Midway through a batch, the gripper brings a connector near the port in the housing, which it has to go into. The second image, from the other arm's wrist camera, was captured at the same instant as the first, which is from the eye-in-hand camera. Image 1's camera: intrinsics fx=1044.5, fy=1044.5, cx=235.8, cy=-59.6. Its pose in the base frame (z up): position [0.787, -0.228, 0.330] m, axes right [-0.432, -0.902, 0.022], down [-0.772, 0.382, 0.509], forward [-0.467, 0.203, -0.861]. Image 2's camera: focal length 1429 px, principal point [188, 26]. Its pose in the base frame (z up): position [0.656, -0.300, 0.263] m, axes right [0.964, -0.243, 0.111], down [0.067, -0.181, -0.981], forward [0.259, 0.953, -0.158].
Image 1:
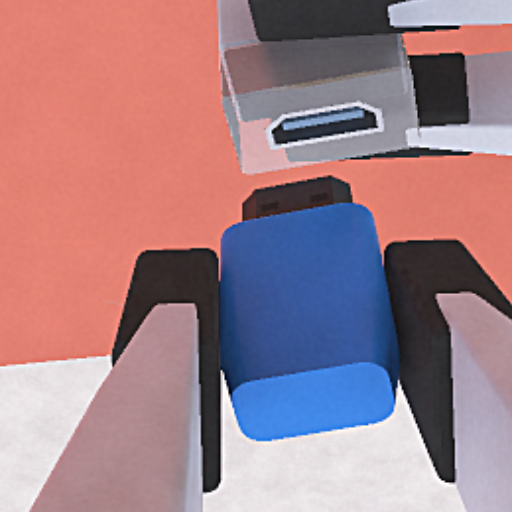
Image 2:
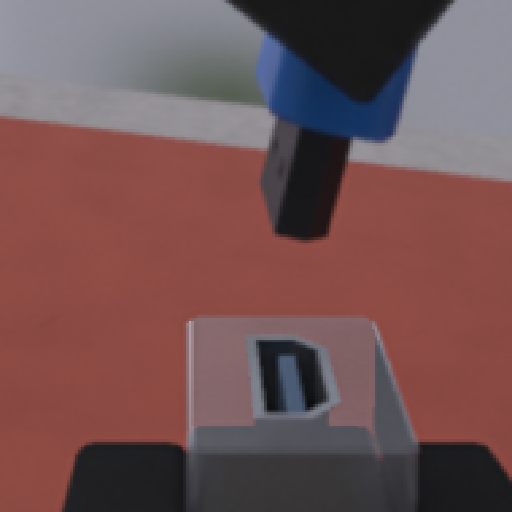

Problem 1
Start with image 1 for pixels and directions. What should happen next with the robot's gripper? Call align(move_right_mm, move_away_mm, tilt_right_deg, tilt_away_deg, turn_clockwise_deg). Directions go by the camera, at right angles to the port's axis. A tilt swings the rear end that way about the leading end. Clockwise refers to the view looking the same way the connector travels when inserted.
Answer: align(4.9, 0.0, 1, 13, 2)
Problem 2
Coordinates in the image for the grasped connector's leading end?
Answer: [296, 195]
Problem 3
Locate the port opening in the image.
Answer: [323, 124]
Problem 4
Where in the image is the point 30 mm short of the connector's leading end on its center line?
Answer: [311, 379]
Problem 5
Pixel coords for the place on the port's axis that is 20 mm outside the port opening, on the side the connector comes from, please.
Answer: [342, 245]
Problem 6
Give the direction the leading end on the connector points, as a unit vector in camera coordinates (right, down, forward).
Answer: [0.00, -0.41, 0.91]
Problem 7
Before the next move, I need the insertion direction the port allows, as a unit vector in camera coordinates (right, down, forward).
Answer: [-0.05, -0.60, 0.80]
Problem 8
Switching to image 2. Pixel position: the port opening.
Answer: [291, 374]
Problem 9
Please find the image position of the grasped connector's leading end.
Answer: [292, 214]
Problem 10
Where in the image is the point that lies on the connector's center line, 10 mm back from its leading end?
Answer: [322, 96]
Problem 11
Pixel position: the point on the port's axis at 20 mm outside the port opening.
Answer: [294, 125]
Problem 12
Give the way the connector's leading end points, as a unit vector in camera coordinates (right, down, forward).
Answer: [-0.23, 0.96, 0.16]
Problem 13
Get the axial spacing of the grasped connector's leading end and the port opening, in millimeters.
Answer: 11.5 mm
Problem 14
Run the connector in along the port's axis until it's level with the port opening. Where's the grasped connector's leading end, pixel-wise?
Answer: [290, 350]
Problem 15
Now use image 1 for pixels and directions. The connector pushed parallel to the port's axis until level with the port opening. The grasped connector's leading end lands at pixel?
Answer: [288, 128]
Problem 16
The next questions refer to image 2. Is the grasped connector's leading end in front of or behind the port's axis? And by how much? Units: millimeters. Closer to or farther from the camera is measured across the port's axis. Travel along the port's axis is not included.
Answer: Behind, 4.9 mm
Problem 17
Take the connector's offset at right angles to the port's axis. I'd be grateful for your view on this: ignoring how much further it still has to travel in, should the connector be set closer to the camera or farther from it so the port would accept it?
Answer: closer
